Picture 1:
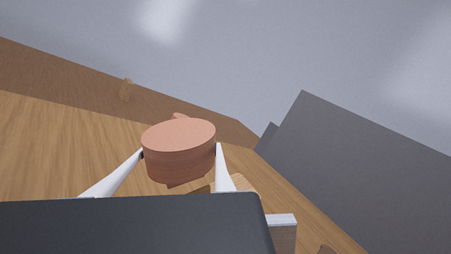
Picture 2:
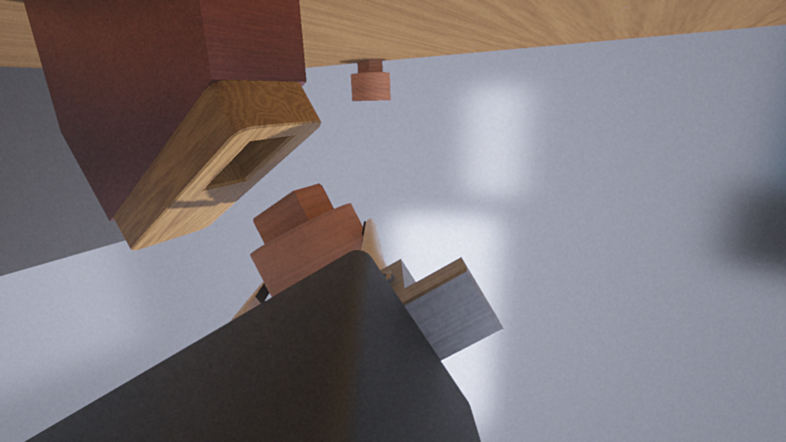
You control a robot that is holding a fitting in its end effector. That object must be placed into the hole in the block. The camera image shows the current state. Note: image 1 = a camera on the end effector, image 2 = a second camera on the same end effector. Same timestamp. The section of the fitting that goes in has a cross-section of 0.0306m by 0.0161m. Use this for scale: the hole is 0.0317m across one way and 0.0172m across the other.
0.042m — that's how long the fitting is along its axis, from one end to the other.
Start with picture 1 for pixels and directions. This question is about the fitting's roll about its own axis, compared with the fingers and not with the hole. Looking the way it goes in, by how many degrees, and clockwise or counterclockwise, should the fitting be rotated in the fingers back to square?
It should be rotated 28° clockwise back to square.
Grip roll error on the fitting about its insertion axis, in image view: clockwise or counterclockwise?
counterclockwise
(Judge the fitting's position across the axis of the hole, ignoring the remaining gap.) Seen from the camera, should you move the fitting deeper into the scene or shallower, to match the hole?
Shallower
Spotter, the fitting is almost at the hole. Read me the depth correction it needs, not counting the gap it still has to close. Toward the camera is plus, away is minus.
+30 mm
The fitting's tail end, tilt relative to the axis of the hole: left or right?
Right
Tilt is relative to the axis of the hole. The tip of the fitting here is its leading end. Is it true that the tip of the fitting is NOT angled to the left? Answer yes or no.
no
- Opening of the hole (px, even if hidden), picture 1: (169, 221)
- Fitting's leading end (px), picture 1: (183, 176)
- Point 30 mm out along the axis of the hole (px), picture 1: (163, 192)
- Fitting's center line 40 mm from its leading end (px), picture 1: (180, 135)
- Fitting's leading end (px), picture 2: (285, 200)
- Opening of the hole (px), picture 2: (248, 163)
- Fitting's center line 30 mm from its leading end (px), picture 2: (317, 263)
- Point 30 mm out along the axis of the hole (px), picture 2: (290, 241)
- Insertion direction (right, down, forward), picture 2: [-0.48, -0.88, 0.00]
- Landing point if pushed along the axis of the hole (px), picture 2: (273, 178)
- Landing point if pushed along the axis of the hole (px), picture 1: (184, 186)
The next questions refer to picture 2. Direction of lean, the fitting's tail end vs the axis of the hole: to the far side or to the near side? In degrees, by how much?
Far side, 2°
